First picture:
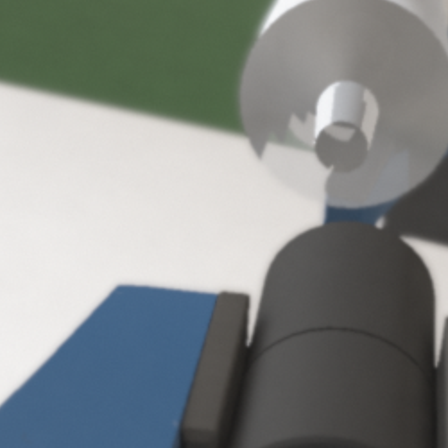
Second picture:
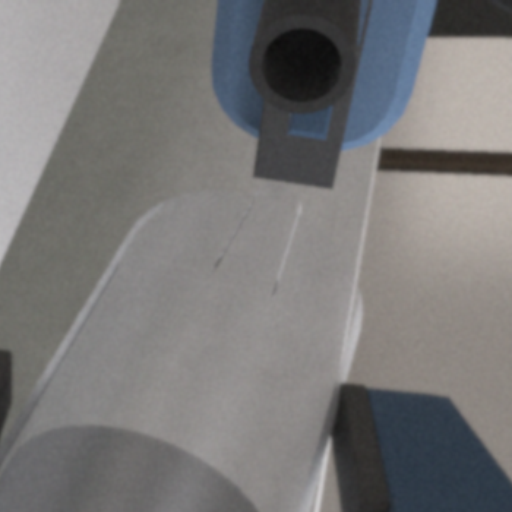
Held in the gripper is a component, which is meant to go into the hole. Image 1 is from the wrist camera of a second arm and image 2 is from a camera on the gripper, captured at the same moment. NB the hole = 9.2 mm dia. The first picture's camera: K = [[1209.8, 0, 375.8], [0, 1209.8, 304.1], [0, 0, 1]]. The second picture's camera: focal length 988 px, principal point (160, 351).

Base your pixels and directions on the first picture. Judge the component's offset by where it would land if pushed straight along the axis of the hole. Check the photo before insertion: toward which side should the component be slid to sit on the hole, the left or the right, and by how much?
The right, 2.1 mm
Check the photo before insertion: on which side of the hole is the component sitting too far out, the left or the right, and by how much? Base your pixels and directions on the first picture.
The left, 2.1 mm
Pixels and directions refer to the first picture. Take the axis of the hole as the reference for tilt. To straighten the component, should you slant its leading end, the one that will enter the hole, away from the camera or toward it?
away
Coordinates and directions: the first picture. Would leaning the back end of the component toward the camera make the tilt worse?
No
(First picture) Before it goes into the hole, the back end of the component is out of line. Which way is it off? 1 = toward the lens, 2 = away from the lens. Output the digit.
2
